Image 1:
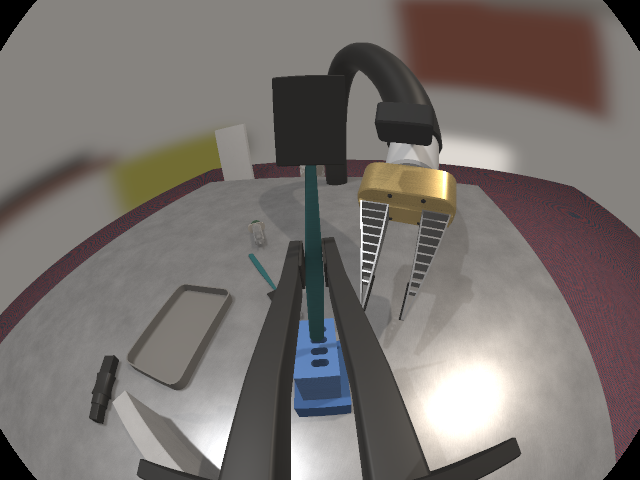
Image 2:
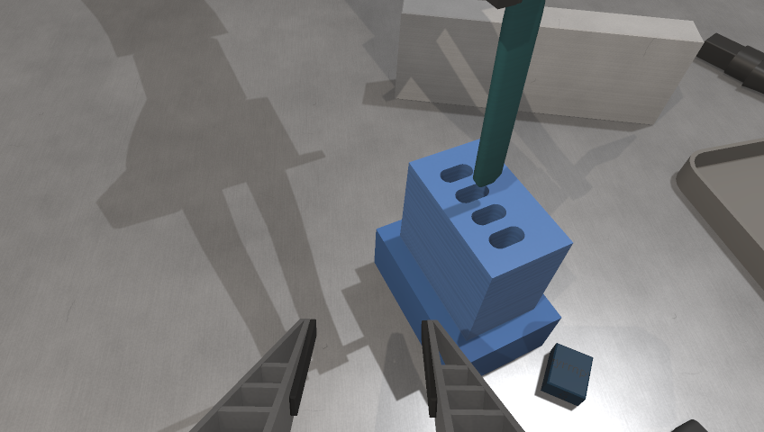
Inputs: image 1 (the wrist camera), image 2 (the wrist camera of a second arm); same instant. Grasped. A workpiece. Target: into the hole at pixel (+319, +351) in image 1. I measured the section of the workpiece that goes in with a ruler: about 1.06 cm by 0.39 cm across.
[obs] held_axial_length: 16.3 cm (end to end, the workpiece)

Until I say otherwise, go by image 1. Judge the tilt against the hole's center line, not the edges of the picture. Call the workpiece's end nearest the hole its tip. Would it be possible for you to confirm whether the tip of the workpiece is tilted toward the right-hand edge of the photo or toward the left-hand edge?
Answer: It is tilted toward the left-hand edge.
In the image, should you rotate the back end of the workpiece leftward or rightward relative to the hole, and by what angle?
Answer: Leftward, 4°
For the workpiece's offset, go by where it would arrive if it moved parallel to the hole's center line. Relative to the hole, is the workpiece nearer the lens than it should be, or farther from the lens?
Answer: Farther
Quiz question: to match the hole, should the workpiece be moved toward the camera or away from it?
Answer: Toward it
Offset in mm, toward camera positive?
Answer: -4.1 mm
